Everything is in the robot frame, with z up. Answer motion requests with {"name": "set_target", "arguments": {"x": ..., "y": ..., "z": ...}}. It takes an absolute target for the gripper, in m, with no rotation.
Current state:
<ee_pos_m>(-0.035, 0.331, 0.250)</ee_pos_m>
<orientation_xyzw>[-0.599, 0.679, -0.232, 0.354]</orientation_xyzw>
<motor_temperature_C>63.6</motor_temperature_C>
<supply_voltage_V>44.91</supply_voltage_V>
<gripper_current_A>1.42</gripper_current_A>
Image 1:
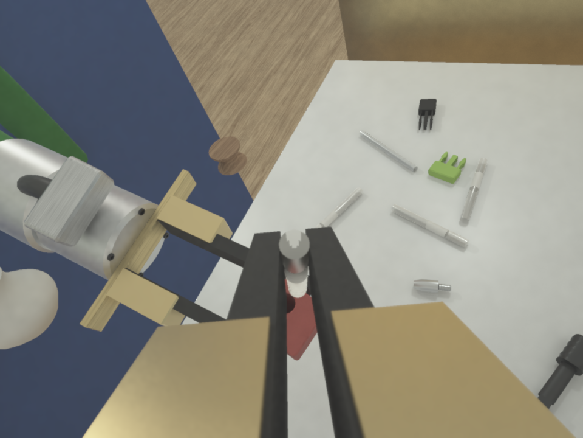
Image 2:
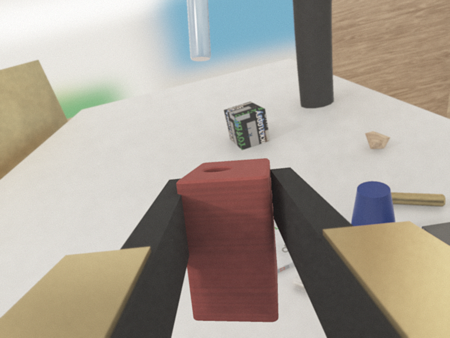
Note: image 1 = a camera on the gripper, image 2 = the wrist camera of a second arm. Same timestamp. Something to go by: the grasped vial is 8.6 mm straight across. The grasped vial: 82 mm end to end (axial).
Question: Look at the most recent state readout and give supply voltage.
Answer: 44.91 V
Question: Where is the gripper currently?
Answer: (-0.035, 0.331, 0.250)
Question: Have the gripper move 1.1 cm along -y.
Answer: {"name": "set_target", "arguments": {"x": -0.035, "y": 0.320, "z": 0.250}}
